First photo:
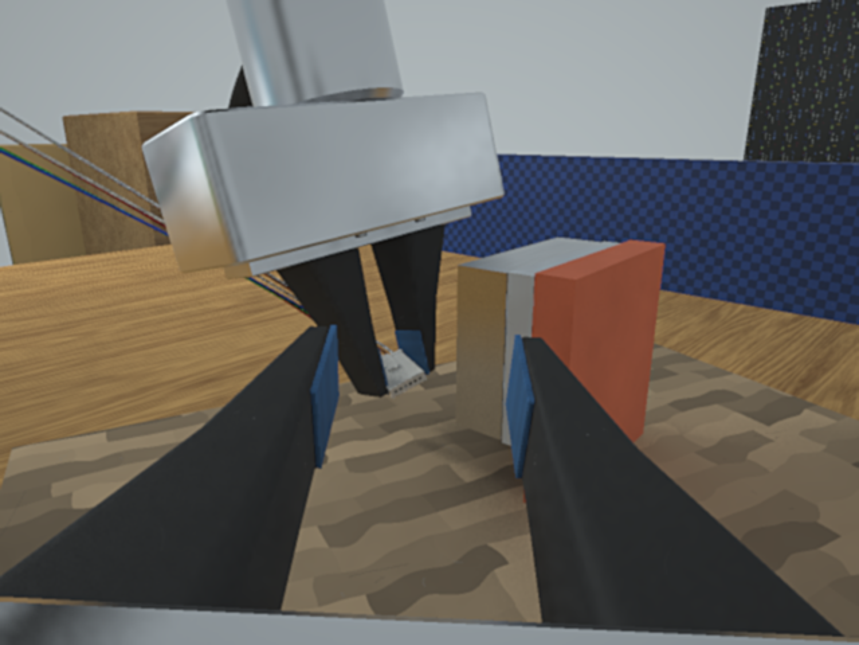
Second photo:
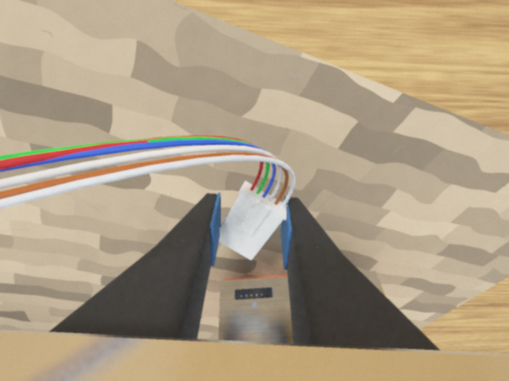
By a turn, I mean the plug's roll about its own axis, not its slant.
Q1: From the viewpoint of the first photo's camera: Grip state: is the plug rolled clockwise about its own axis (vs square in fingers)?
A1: No
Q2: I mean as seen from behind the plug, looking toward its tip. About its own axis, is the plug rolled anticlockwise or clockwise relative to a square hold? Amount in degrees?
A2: 16° clockwise
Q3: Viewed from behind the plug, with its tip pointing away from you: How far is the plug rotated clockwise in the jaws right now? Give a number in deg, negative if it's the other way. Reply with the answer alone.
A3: 16
